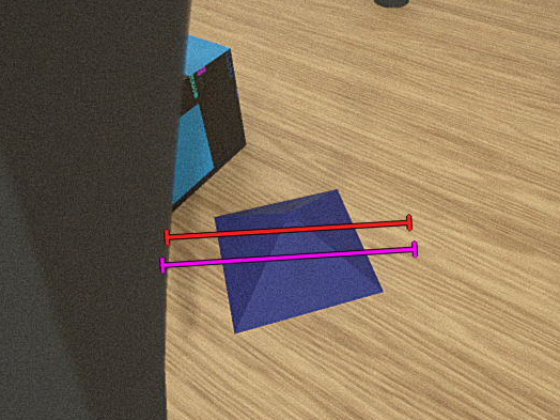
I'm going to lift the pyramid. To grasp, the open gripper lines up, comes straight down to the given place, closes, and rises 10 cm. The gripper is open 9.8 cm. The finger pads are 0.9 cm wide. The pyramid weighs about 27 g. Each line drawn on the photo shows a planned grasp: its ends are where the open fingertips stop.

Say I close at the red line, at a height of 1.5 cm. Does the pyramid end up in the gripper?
No.
